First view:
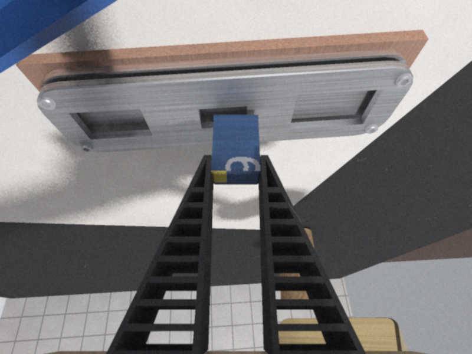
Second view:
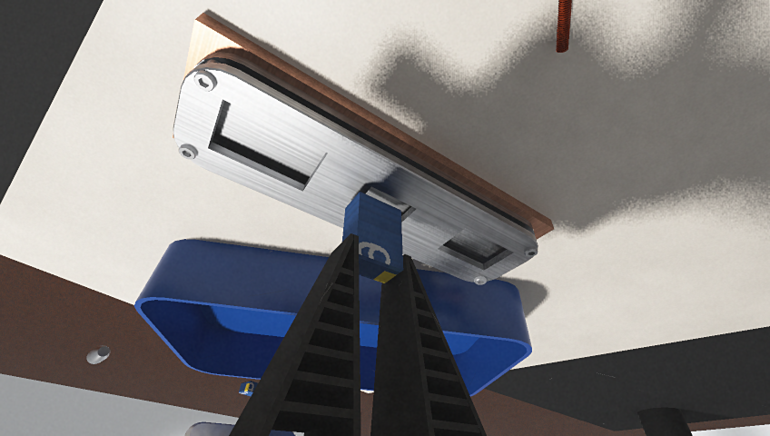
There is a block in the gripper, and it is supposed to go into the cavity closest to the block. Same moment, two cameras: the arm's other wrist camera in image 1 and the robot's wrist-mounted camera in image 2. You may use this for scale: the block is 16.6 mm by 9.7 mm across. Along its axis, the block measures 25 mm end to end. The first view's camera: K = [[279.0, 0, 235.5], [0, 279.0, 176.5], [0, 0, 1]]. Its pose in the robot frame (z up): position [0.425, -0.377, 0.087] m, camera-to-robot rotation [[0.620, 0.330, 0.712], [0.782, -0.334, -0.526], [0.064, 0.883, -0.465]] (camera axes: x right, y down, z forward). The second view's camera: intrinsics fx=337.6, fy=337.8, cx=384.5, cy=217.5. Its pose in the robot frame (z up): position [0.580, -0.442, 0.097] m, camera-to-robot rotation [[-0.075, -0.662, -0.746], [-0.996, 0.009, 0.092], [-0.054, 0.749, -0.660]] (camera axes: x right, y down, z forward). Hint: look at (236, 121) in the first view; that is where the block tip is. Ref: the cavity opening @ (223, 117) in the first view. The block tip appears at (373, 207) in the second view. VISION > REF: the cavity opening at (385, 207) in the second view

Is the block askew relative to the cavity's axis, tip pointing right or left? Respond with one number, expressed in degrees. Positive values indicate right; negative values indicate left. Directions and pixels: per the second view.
-3
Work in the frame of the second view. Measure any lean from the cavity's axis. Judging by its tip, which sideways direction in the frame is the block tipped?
Left
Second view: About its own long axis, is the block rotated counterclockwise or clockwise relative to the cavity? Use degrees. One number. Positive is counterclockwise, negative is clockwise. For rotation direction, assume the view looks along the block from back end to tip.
-1
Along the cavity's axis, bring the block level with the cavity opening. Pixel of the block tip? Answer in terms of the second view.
(373, 202)
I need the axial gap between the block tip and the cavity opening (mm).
2 mm
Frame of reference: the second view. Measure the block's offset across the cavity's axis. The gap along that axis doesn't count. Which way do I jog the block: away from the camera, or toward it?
away
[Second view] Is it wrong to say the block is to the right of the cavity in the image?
Yes
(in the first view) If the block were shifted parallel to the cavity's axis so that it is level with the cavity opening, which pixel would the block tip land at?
(235, 116)
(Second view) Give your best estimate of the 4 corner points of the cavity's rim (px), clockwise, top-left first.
(371, 186), (416, 208), (397, 226), (354, 206)
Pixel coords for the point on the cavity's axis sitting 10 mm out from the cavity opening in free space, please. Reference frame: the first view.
(224, 138)
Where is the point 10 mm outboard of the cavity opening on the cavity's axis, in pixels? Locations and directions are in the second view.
(384, 229)
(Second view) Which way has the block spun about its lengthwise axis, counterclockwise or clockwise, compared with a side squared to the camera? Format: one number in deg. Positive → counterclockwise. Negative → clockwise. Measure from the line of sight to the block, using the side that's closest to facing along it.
-31
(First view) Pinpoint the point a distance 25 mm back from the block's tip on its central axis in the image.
(236, 178)
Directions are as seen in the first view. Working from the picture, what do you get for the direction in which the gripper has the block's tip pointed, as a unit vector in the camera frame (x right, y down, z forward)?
[0.00, -0.89, 0.46]
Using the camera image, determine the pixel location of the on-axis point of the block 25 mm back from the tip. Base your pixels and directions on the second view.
(371, 270)
